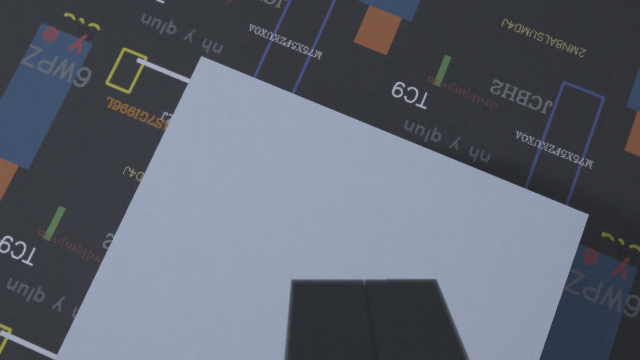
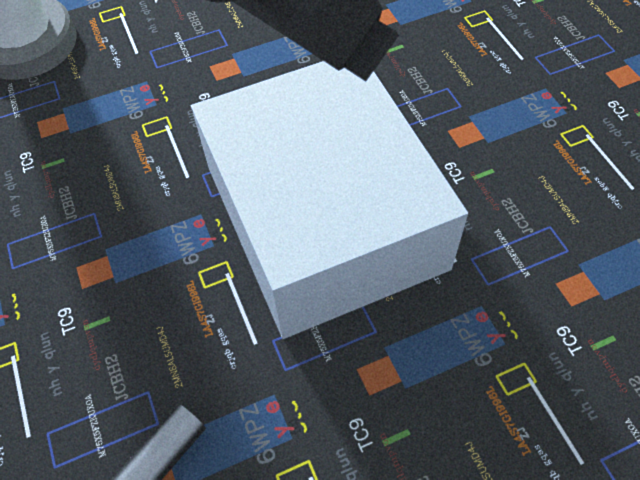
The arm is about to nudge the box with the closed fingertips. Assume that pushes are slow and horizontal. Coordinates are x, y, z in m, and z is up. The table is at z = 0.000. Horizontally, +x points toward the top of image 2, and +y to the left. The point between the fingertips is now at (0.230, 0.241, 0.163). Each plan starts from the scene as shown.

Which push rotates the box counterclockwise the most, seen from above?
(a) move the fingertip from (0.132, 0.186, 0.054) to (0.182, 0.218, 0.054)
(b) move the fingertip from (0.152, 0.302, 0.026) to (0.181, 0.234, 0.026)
(b)
